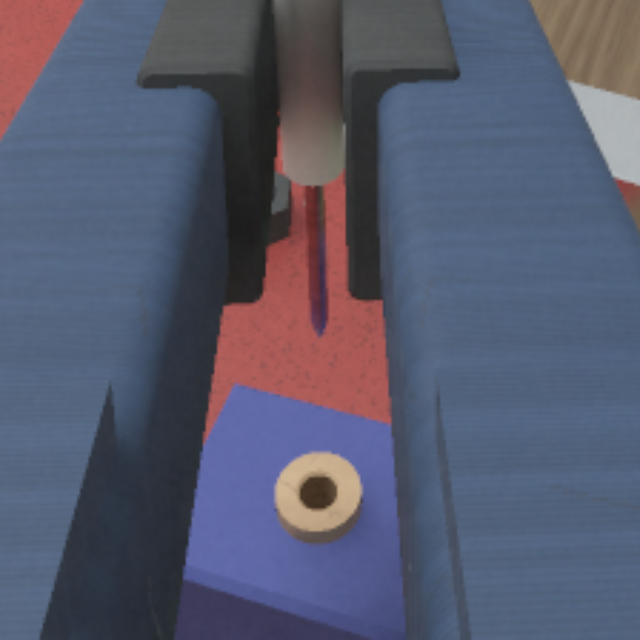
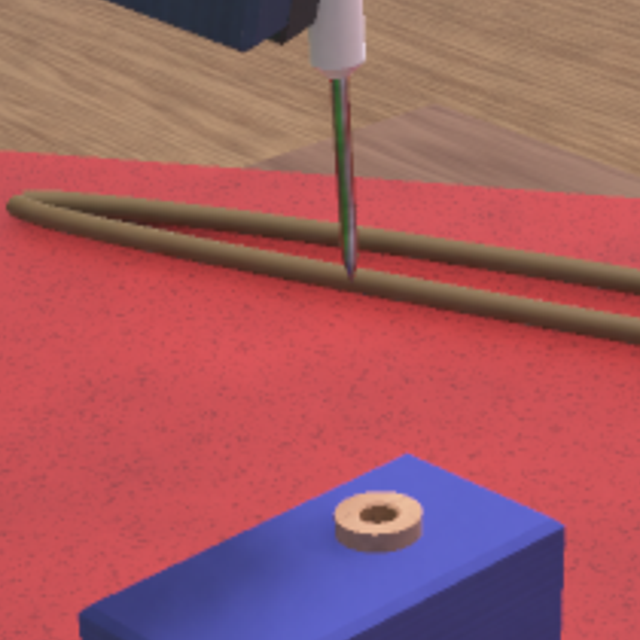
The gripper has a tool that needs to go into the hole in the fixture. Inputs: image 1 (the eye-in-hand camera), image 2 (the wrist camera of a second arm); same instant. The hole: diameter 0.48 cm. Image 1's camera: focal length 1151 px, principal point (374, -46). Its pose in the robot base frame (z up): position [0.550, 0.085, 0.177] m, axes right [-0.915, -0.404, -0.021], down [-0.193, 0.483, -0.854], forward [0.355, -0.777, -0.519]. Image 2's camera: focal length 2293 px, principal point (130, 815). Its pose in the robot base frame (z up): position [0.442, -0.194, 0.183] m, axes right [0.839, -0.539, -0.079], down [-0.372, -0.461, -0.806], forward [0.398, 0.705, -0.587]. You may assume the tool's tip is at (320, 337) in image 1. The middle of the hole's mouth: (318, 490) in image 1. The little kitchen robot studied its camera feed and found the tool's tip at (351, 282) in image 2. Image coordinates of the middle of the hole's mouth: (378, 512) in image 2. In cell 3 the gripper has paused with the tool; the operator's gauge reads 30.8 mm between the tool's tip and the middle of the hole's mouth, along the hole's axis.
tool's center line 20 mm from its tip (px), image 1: (315, 207)
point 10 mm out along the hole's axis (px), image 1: (314, 440)
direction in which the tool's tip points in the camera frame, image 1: [0.00, 0.84, 0.55]
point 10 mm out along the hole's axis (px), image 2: (376, 440)
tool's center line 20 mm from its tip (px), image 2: (341, 113)
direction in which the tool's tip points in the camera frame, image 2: [0.12, 0.80, 0.59]
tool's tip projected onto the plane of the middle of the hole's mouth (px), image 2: (357, 515)
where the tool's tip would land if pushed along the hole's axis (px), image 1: (331, 505)
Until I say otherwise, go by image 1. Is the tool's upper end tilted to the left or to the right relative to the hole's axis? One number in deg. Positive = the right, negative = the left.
+1
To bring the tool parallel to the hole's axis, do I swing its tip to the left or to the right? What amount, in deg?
right, 1 degree
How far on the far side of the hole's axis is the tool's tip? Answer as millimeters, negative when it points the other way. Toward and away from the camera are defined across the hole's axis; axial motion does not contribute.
-2.2
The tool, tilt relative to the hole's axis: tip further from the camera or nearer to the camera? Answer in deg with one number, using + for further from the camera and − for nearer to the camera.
+2
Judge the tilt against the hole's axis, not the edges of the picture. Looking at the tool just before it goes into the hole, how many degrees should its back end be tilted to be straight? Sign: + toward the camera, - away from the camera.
-2°
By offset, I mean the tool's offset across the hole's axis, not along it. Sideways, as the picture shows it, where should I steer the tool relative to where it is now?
Further left
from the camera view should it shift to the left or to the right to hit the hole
to the left
